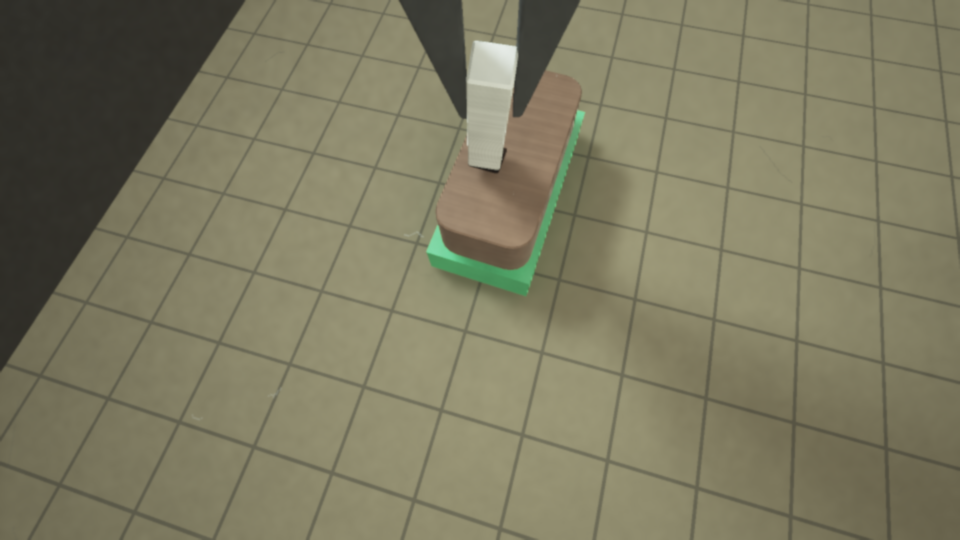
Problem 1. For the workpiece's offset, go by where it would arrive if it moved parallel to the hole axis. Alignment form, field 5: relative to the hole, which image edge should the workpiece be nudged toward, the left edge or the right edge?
Right edge

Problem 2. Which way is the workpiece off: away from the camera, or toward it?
toward

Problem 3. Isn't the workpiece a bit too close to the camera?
Yes

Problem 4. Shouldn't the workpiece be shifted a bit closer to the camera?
No

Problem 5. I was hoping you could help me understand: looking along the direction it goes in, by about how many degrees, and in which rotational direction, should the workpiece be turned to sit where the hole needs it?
10° clockwise

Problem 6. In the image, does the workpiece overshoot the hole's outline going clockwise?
No.

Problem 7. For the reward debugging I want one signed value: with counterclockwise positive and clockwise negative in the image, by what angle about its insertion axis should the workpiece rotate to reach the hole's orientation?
-10°

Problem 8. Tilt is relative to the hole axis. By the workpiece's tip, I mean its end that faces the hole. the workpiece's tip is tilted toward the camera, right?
no

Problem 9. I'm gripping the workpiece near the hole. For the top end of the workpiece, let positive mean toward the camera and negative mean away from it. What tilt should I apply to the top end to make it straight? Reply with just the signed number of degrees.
-12

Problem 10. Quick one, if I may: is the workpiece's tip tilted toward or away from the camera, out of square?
Away

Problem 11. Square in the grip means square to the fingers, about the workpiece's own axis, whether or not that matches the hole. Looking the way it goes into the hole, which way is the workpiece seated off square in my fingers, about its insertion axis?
Clockwise

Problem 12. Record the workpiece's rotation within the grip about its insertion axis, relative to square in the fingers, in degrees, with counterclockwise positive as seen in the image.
-10°

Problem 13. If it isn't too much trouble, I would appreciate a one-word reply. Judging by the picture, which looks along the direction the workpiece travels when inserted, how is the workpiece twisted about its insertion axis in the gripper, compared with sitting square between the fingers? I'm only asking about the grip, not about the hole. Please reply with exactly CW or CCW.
CW

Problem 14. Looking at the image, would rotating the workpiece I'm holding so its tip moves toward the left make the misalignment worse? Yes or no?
Yes
